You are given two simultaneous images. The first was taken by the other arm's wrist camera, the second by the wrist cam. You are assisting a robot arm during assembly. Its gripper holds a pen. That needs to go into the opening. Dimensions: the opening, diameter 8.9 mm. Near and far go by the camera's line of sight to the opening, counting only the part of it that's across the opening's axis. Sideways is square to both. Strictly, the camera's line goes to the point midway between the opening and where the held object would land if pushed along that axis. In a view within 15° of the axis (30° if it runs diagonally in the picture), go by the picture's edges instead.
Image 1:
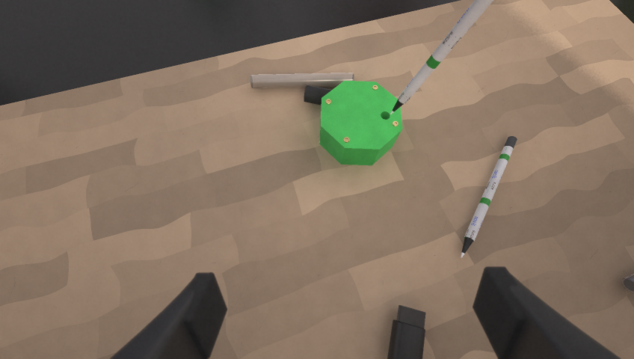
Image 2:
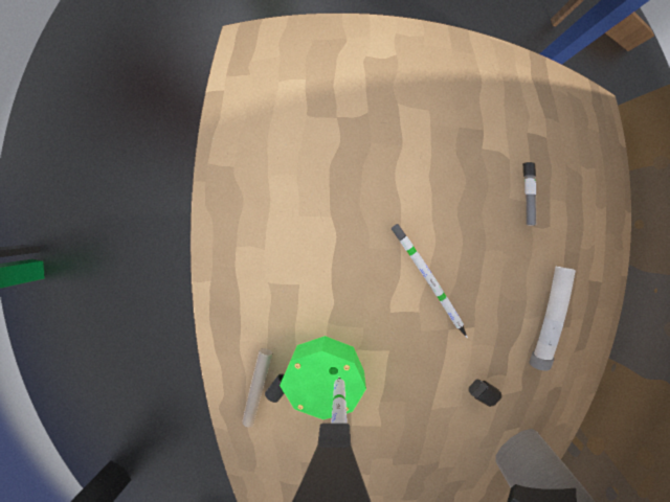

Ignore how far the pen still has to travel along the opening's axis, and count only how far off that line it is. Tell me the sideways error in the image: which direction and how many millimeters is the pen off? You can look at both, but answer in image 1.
Right, 4 mm

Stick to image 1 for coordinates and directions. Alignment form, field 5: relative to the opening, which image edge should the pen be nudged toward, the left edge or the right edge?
Left edge

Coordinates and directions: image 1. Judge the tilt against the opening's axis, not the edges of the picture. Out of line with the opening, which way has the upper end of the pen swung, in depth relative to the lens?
Away from the lens

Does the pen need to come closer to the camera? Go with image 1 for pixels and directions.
No.

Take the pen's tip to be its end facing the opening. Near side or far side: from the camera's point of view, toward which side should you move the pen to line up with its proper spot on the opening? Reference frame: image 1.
Far side

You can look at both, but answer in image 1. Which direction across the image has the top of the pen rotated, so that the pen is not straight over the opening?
Right

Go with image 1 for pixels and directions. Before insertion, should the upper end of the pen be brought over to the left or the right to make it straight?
left

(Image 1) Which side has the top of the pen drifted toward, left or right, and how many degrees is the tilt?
Right, 12°
